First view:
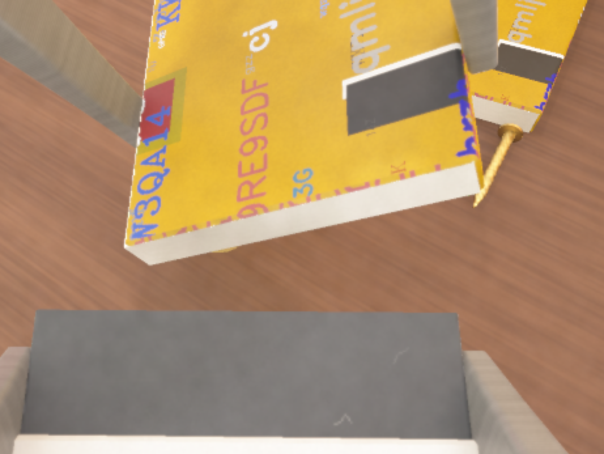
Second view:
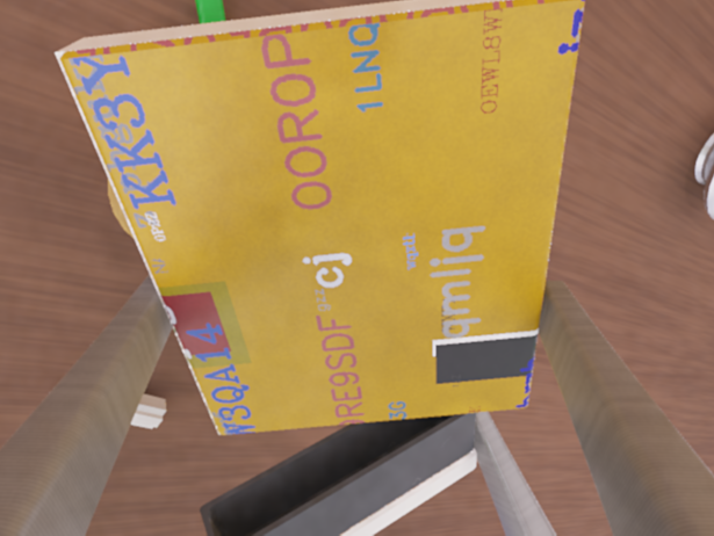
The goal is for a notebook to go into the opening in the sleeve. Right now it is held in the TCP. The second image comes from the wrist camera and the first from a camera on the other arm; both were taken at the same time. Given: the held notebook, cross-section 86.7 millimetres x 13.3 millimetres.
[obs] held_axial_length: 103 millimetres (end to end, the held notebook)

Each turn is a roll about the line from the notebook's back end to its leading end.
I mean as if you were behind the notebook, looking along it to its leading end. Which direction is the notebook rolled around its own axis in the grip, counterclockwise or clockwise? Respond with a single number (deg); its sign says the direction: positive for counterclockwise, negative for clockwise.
2
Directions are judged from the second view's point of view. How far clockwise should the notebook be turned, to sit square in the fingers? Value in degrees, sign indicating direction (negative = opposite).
2
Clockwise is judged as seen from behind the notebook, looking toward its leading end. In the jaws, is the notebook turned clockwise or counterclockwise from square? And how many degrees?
Counterclockwise, 2°
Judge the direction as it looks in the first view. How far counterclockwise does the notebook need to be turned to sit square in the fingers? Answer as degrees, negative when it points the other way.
2
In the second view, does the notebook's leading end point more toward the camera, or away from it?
Away
